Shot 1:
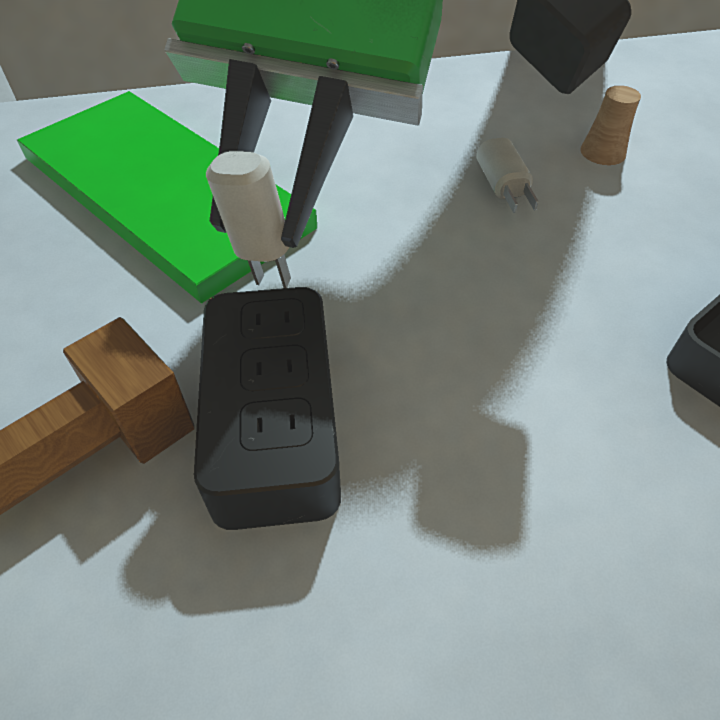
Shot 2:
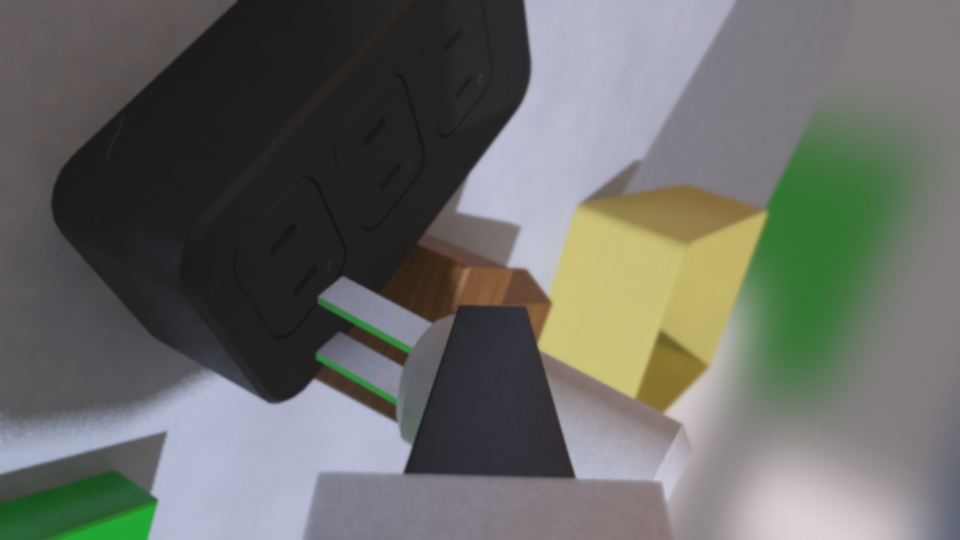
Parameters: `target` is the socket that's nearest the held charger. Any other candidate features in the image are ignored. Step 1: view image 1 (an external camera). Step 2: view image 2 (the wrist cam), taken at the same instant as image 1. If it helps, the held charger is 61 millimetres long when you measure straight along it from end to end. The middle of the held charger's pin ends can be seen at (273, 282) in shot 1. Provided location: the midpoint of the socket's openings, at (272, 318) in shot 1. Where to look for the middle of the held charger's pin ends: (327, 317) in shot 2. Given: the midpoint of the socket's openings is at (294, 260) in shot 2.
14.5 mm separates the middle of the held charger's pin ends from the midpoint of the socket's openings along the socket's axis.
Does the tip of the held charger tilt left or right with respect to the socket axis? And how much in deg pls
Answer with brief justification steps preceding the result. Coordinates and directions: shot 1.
Tip at (273, 282)
50 mm back along its center line: (243, 187)
If it were straight, that would be at (258, 185)
The difference has a component of 15.4 px left
At about 2.71 px/mm, that's 15.4 / 2.71 = 5.7 mm
Its rear end leans asin(5.7 / 50) = 7° that way, so its tip points right
Answer: right, 7 degrees

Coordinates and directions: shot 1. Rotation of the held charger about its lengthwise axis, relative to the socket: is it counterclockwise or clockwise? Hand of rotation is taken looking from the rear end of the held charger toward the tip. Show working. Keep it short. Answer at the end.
Across its tip, its midline runs from (258, 280) to (289, 283)
Matched to the socket, that would run from (257, 284) to (289, 279)
So it's rolled about 21° clockwise
Answer: clockwise

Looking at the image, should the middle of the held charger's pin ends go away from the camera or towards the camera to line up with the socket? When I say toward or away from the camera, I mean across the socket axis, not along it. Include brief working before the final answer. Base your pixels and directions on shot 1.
Shot 1: tip at (273, 282), socket at (272, 318)
Shot 2: tip at (327, 317), socket at (294, 260)
Let g be the gap along the axis, d the offset away from shot 1's camera, and s the offset to the right in shot 1
s ≈ 3.1 mm
In shot 1 it looks 15.3 mm out along the axis: 0.68 g + 0.73 d - 0.01 s = 15.3
In shot 2 it looks 8.8 mm out along the axis: 0.82 g - 0.18 d - 0.55 s = 8.8
Solving: g = 14.5 mm, d = 7.5 mm
Answer: towards

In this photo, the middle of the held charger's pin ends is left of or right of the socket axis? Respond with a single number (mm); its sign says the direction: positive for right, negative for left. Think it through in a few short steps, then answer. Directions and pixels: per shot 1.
Tip at (273, 282), socket at (272, 318)
Gap along the axis ≈ 14.5 mm
Pushed straight in, it lands at (277, 305)
Its miss has a component of 6.9 px right
Scale that way ≈ 2.24 px/mm
Offset = 6.9 / 2.24 = 3.1 mm
Answer: 3.1

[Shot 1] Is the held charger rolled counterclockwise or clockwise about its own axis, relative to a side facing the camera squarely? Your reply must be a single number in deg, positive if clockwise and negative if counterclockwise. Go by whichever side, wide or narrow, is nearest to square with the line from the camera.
32
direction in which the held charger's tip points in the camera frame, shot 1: [0.12, 0.61, 0.79]
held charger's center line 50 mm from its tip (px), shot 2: (598, 467)
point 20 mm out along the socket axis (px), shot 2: (383, 302)
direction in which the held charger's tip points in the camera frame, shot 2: [-0.85, -0.42, 0.32]
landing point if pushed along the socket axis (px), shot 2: (262, 285)
